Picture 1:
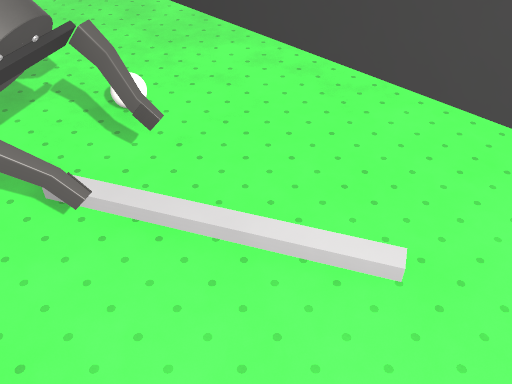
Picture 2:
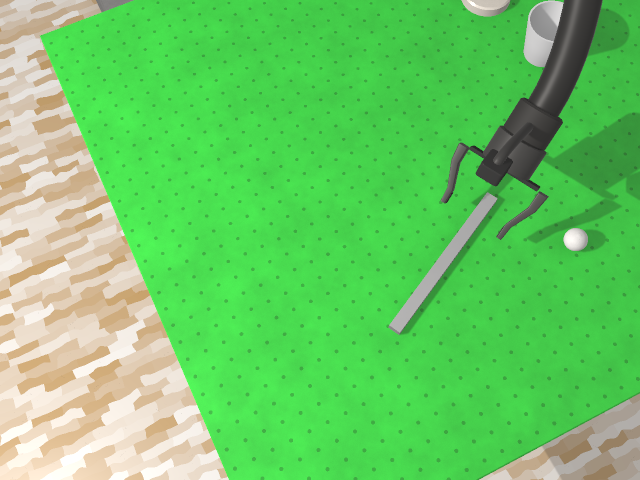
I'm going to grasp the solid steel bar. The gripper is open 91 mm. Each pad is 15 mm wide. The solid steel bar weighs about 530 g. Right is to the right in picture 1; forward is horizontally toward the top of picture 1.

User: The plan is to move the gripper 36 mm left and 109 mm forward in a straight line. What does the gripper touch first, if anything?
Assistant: Nothing
